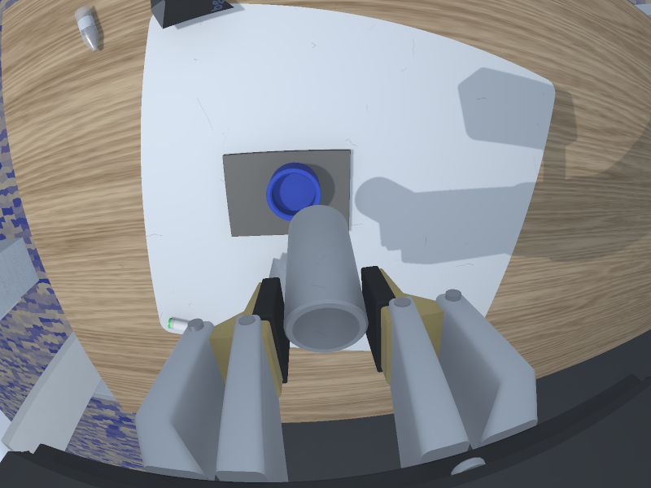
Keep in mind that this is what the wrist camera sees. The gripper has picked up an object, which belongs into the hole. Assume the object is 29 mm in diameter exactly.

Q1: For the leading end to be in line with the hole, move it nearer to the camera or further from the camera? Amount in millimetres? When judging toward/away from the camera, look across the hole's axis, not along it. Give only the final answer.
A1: 0.9 mm nearer

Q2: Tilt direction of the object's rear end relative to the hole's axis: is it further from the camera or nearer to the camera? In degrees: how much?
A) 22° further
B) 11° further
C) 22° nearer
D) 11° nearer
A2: B

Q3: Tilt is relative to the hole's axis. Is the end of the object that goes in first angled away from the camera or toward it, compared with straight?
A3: toward

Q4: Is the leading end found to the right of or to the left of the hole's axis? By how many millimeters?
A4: 14.0 mm right

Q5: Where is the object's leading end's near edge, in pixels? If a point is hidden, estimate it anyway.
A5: (319, 204)

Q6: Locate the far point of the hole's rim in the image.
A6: (293, 216)

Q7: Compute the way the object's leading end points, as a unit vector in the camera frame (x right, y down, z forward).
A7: [-0.06, -0.59, 0.81]

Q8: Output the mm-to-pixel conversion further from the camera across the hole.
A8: 1.4

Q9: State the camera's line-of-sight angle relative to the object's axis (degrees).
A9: 34

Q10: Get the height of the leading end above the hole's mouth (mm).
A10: 57.4

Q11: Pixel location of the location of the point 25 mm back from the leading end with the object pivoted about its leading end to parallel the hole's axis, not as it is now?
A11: (320, 254)

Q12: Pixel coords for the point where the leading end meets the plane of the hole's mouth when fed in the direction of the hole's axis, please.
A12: (314, 197)

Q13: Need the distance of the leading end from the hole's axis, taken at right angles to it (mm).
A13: 14.0
